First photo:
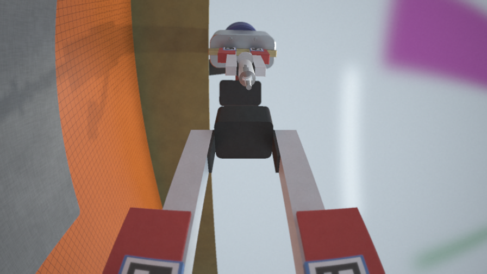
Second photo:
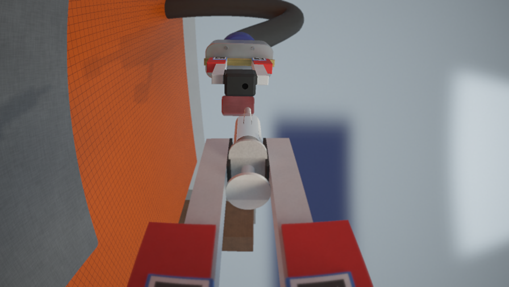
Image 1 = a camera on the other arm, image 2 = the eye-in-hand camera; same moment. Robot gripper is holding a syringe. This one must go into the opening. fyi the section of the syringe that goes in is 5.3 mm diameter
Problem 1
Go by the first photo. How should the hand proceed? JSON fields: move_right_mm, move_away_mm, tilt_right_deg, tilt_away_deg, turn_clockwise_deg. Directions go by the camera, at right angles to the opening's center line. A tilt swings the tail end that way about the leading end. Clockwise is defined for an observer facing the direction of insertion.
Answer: {"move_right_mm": 0.3, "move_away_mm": -0.7, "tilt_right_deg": 2, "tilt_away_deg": 1, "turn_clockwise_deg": 0}
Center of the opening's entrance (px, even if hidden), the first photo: [251, 120]
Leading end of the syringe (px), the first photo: [248, 87]
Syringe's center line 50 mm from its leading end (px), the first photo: [245, 70]
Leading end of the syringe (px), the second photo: [247, 110]
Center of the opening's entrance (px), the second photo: [245, 86]
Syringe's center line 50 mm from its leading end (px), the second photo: [247, 148]
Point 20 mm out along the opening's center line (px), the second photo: [245, 92]
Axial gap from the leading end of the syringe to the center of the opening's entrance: 62 mm
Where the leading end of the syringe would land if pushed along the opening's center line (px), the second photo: [244, 85]
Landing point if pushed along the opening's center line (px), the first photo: [250, 122]
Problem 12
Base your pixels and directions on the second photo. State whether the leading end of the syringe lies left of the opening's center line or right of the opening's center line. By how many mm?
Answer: 0 mm
